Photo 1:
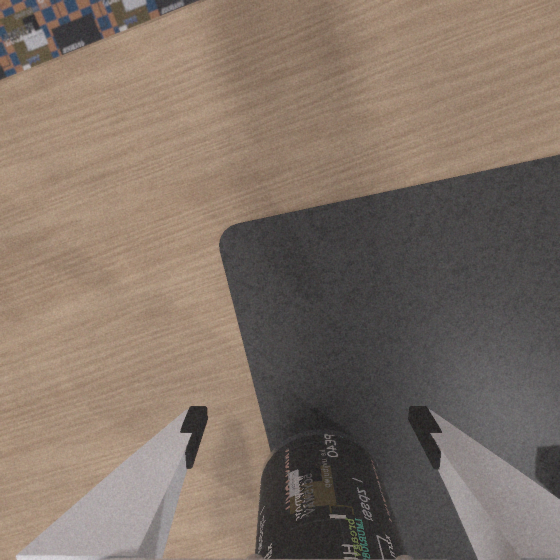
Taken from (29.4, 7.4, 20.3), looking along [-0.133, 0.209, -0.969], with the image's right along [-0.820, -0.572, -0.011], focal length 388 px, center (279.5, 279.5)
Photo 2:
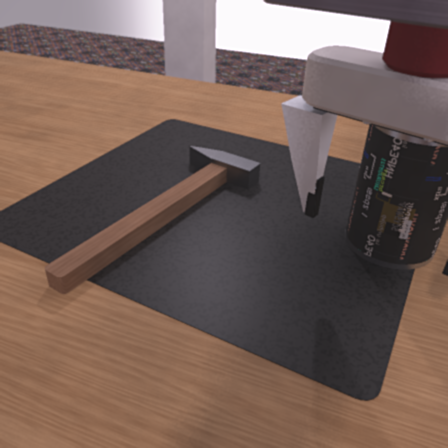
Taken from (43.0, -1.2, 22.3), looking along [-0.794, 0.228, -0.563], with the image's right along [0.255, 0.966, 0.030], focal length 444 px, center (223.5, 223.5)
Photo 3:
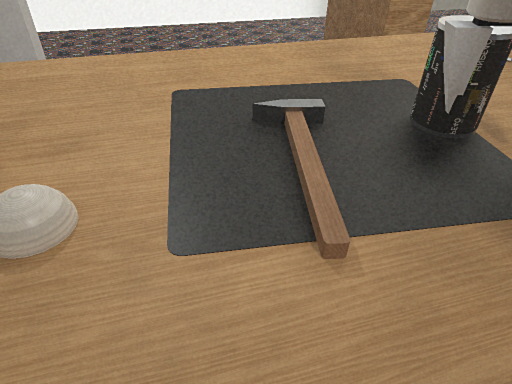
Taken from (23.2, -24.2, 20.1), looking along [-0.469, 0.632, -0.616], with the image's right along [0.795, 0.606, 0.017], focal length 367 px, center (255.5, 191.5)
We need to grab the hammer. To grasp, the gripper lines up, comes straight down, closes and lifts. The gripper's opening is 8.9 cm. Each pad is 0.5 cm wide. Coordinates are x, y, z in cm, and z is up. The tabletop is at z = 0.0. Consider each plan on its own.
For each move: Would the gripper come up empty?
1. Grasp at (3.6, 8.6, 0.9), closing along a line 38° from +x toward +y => No.
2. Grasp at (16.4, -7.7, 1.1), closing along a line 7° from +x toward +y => Yes.
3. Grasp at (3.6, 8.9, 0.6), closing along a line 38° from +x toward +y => No.
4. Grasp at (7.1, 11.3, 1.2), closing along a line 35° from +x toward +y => Yes.
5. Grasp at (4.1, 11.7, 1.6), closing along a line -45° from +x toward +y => No.
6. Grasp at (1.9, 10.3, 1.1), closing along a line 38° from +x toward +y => Yes.
